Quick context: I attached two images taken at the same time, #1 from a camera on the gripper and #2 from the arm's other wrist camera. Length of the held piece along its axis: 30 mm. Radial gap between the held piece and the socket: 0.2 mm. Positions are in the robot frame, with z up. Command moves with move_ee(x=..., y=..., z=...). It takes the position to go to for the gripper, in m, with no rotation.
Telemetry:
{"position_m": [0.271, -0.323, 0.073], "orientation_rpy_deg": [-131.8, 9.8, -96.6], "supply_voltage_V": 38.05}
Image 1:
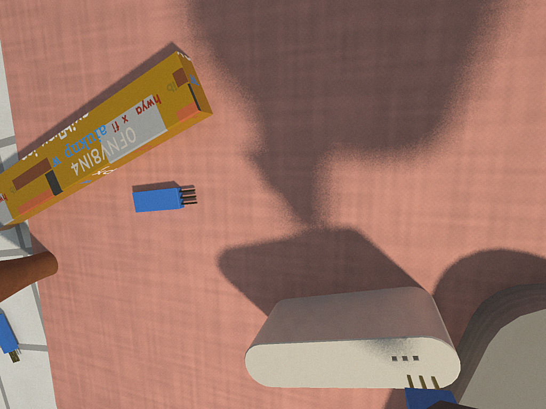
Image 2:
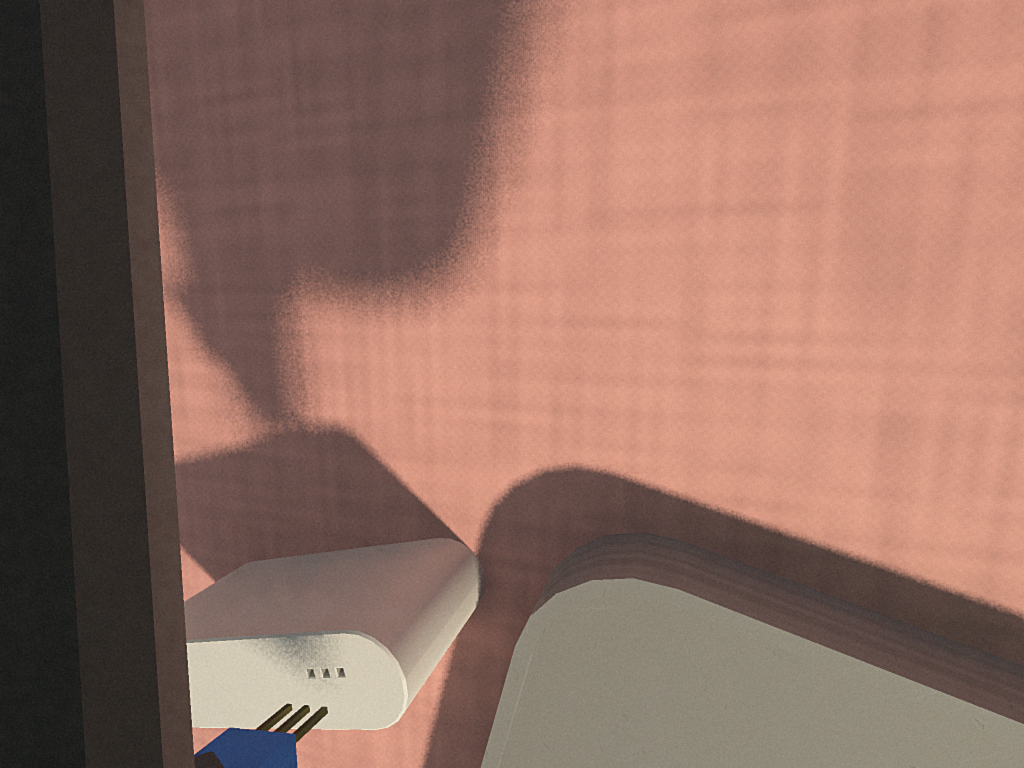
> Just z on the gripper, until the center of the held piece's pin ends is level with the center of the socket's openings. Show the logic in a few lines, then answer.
Now at [0.271, -0.323, 0.073]
Move by [0.000, 0.000, -0.007]
x: 0.271 + 0.000 = 0.271
y: -0.323 + 0.000 = -0.323
z: 0.073 - 0.007 = 0.066
Answer: move_ee(x=0.271, y=-0.323, z=0.066)
